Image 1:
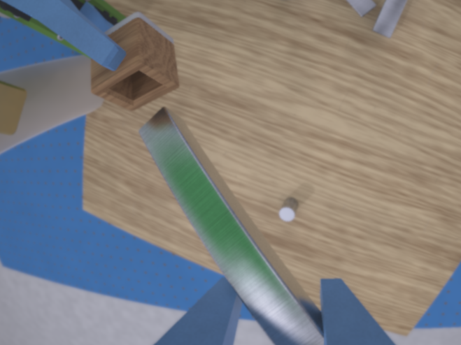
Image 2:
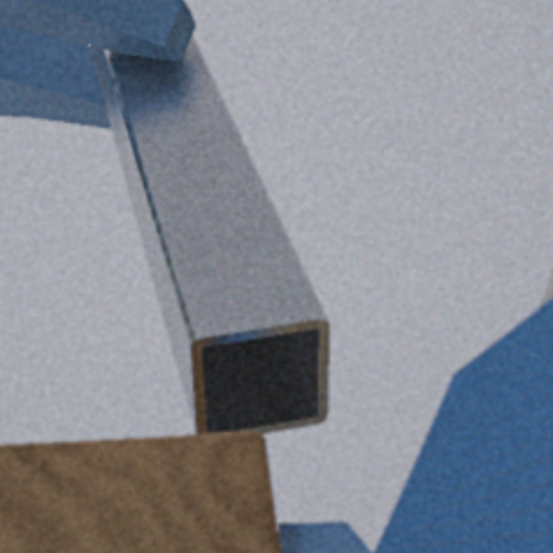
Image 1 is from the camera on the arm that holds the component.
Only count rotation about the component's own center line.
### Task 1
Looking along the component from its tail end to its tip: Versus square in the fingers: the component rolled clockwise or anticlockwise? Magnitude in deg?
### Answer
Anticlockwise, 18°

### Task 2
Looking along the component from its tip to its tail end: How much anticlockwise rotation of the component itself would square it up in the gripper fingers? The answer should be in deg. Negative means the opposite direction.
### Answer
18

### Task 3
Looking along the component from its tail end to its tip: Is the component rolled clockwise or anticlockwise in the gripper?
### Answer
Anticlockwise
